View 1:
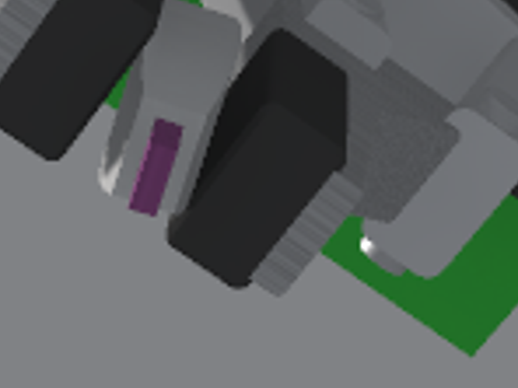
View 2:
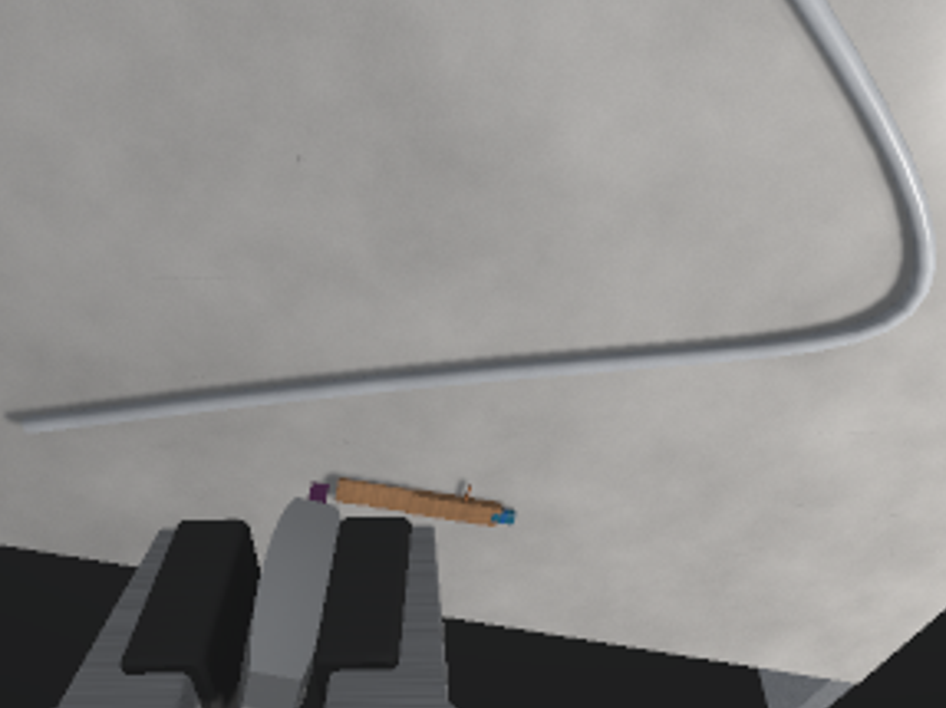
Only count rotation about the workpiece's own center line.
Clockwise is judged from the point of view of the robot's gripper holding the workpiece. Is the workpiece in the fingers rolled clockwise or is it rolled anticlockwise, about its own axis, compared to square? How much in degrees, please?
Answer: Clockwise, 18 degrees
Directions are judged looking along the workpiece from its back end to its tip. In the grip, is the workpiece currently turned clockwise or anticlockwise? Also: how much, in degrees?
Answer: Clockwise, 18 degrees
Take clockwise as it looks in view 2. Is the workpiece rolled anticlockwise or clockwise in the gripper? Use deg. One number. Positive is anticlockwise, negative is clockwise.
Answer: -18
